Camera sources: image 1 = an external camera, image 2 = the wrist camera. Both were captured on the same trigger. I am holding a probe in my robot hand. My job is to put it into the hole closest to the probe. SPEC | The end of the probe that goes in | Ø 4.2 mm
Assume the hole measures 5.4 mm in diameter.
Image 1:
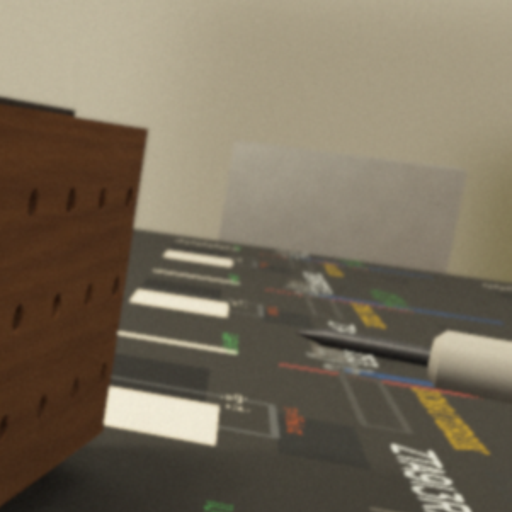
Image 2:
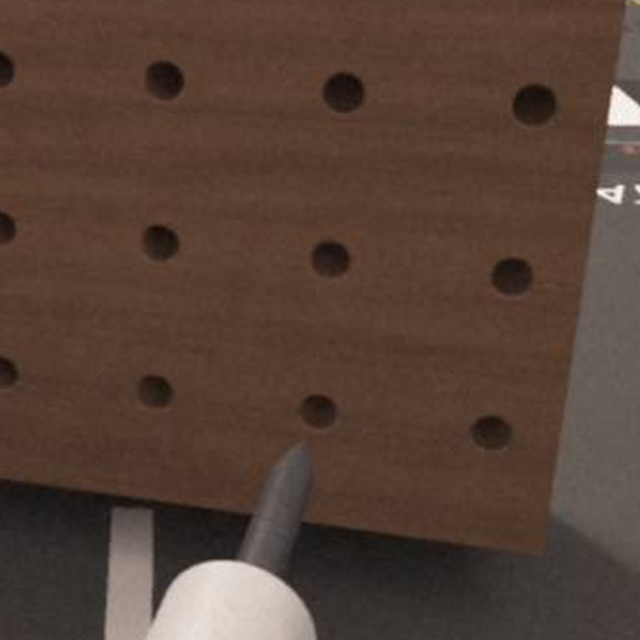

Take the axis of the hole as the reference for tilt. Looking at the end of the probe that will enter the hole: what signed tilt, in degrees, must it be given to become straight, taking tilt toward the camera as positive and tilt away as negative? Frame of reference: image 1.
6°
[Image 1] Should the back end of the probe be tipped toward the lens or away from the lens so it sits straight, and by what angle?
Away from the lens, 6°
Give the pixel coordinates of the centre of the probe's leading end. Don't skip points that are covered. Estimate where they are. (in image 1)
(297, 332)
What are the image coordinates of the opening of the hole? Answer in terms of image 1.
(88, 295)
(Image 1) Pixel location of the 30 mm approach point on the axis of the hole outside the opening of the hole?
(211, 318)
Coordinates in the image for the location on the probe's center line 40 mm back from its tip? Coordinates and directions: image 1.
(490, 369)
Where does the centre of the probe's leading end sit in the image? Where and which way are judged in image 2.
(304, 444)
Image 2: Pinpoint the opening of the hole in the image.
(330, 261)
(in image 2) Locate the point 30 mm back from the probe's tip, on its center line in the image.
(239, 624)
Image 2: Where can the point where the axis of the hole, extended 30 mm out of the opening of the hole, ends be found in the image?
(315, 361)
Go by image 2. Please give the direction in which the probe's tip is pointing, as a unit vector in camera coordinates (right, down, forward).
[0.34, -0.32, 0.88]
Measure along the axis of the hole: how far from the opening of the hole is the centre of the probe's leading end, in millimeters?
49.6 mm
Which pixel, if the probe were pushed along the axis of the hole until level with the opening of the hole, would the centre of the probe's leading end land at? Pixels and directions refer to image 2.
(330, 257)
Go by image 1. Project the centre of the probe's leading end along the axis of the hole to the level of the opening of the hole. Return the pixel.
(89, 293)
